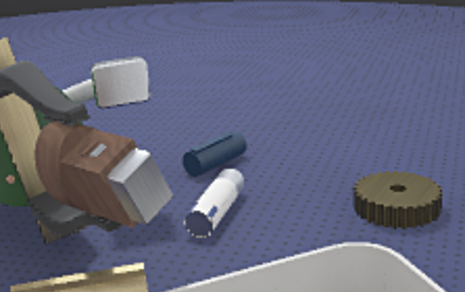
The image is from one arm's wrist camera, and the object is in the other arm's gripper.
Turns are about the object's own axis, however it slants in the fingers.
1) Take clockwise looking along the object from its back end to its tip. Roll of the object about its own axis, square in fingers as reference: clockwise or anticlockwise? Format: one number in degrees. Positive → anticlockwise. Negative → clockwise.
-18
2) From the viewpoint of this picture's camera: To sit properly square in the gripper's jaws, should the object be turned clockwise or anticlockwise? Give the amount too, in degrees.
18° clockwise
